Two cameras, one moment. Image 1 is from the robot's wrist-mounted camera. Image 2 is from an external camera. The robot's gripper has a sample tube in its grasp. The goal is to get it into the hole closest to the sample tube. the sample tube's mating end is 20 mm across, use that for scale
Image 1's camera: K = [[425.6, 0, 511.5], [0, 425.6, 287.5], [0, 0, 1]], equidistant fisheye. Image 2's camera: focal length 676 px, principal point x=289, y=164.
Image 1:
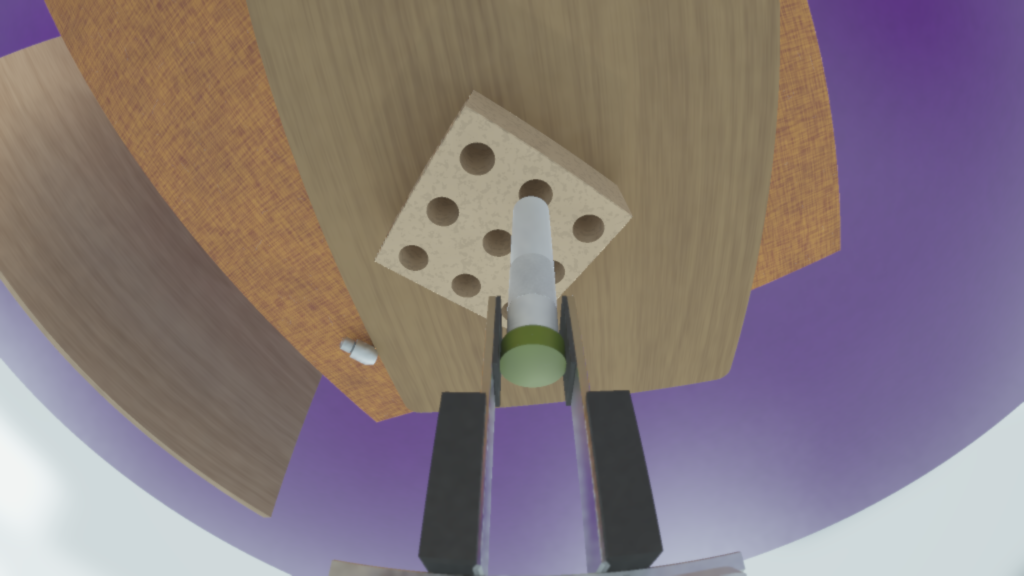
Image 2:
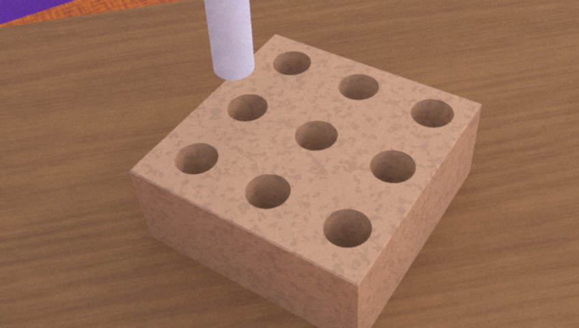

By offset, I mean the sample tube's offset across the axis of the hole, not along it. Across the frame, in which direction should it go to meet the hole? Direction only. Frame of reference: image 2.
right
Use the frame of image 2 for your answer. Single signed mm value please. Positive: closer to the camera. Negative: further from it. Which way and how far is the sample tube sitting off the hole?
3.4
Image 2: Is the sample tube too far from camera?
No
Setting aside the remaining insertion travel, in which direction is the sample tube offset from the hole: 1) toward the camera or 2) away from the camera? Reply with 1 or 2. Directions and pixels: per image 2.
1
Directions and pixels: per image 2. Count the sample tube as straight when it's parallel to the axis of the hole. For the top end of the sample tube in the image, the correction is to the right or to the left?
left
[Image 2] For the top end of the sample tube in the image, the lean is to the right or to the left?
right
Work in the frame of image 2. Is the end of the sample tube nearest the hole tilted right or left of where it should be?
left
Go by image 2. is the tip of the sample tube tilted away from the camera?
yes
